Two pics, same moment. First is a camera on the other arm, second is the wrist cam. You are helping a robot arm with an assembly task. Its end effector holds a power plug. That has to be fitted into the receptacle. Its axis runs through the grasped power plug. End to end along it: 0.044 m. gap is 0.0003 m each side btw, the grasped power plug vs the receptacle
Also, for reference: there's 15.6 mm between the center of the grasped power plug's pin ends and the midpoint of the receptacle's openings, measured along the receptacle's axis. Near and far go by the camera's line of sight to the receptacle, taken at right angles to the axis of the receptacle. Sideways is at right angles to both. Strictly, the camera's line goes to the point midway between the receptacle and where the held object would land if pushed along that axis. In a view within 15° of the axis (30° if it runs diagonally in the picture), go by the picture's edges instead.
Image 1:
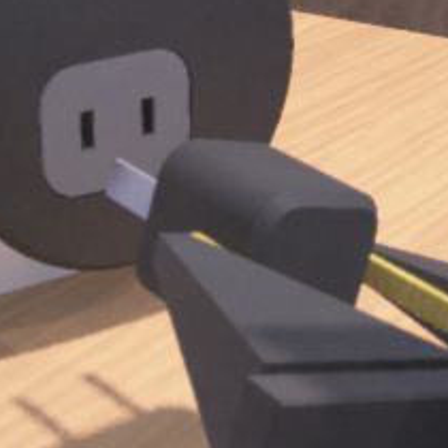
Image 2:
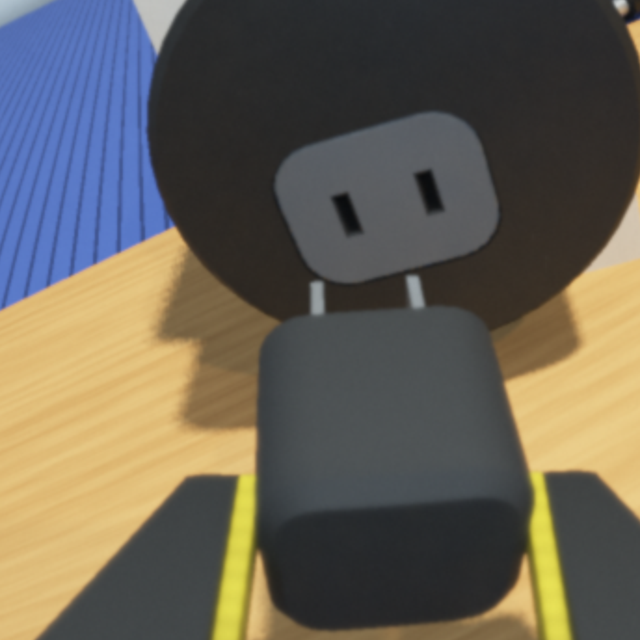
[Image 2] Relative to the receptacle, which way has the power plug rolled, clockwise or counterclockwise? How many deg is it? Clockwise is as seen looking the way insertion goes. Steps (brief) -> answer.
Across its tip, its midline runs from (312, 299) to (417, 292)
Matched to the receptacle, that would run from (315, 311) to (415, 280)
So it's rolled about 17° clockwise
=> clockwise, 17 deg

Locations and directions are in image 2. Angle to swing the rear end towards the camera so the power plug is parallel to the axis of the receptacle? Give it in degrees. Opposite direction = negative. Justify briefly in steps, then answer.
Tip at (365, 296)
30 mm back along its center line: (385, 467)
If it were straight, that would be at (360, 464)
The difference has a component of 3.8 px farther from the camera
At about 6.1 px/mm, that's 3.8 / 6.1 = 0.6 mm
Its rear end leans asin(0.6 / 30) = 1° that way, so its tip points closer to the camera
=> 1

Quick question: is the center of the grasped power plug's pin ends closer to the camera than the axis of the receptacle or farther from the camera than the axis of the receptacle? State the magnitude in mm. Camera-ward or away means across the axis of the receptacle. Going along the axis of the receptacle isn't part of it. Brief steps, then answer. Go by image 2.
Image 2: tip at (365, 296), receptacle at (388, 204)
Image 1: tip at (141, 176), receptacle at (118, 123)
Let g be the gap along the axis, d the offset away from image 2's camera, and s the offset to the right in image 2
s ≈ -3.1 mm
In image 2 it looks 12.4 mm out along the axis: 0.5 g + 0.86 d + 0.02 s = 12.4
In image 1 it looks 6.0 mm across the axis (down is positive): 0.95 d - 0.32 s = 6.0
Solving: g = 15.9 mm, d = 5.3 mm
=> farther, 5.3 mm

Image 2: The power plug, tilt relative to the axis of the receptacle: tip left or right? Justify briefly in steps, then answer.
Tip at (365, 296)
30 mm back along its center line: (385, 467)
If it were straight, that would be at (360, 464)
The difference has a component of 25.3 px right
At about 9.39 px/mm, that's 25.3 / 9.39 = 2.7 mm
Its rear end leans asin(2.7 / 30) = 5° that way, so its tip points left
=> left
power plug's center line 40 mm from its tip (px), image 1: (297, 268)
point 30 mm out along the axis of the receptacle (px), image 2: (389, 333)
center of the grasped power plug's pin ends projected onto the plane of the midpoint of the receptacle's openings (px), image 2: (366, 234)
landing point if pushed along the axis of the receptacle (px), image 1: (96, 149)
